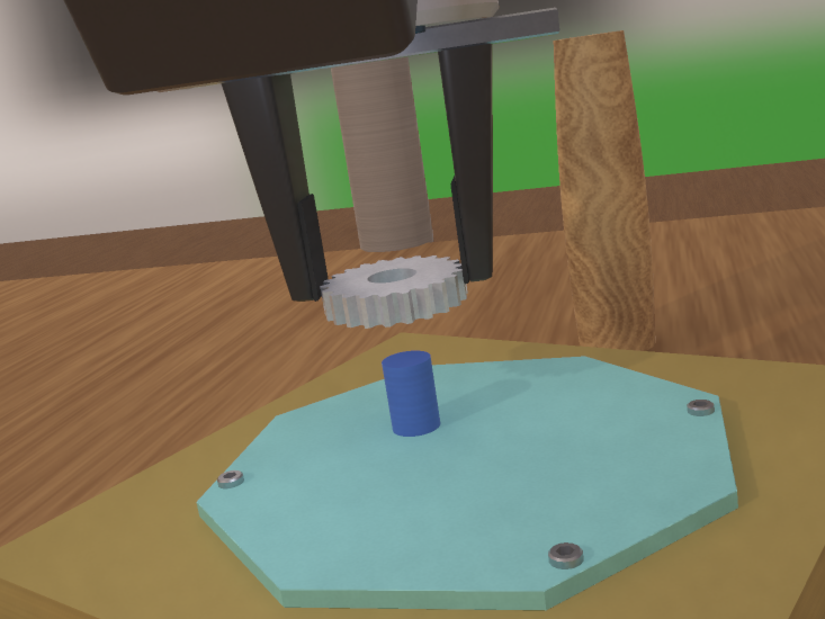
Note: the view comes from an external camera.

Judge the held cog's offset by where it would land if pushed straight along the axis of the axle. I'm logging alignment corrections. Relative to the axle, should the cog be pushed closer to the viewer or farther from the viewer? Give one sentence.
It should be pushed closer to the viewer.
